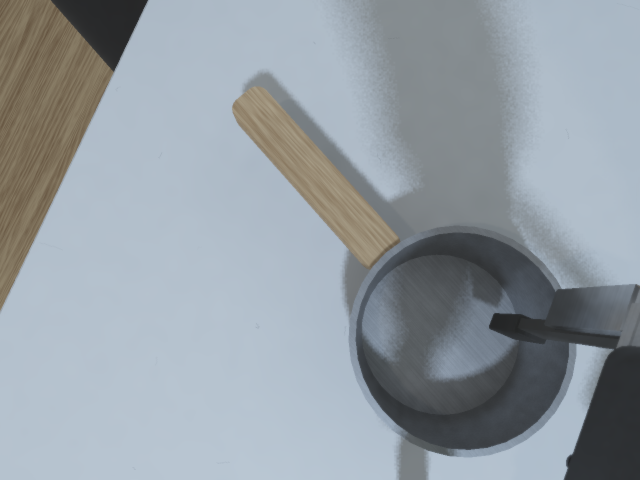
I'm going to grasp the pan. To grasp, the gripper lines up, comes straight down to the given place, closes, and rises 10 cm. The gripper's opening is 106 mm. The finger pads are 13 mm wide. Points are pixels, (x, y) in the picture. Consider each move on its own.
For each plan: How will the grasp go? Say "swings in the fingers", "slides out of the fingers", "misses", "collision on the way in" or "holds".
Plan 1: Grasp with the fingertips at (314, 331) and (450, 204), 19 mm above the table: holds
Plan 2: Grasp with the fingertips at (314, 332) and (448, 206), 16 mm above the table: holds
